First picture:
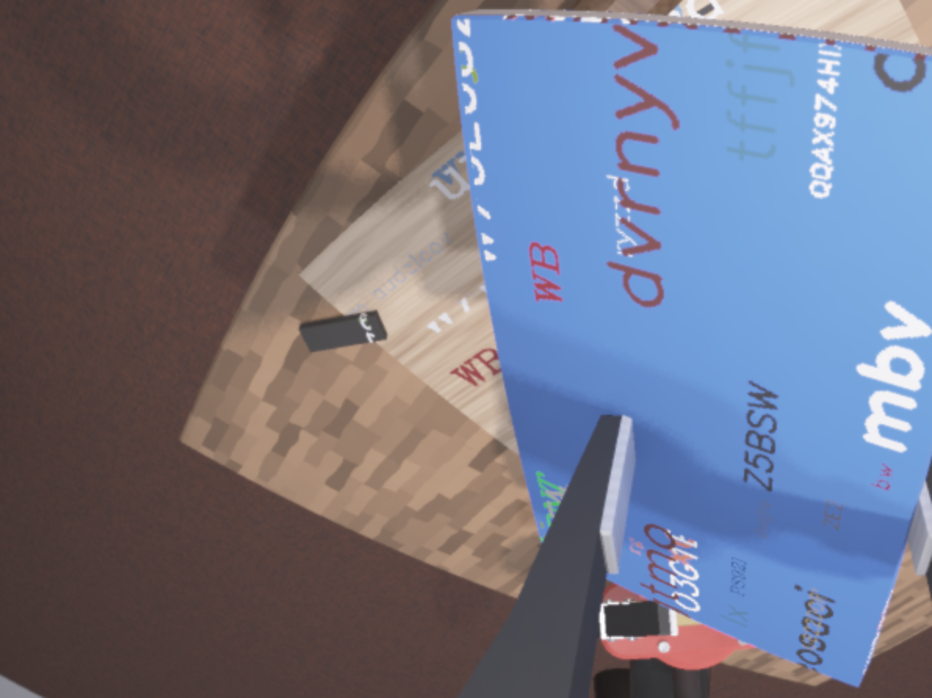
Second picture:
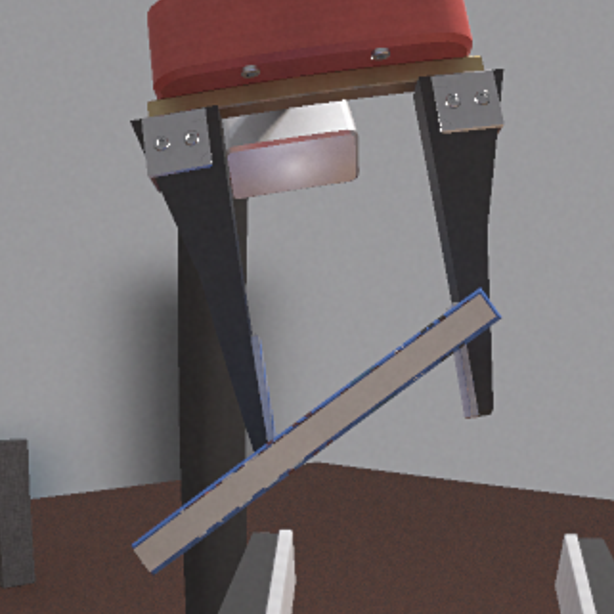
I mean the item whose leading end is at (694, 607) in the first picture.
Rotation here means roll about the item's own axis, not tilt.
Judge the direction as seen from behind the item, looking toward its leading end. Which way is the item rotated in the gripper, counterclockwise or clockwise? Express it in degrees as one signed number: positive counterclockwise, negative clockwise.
-27
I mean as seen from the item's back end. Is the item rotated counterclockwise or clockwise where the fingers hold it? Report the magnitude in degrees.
27° clockwise
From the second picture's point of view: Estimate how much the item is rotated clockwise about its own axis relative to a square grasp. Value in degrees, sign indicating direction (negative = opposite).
-27
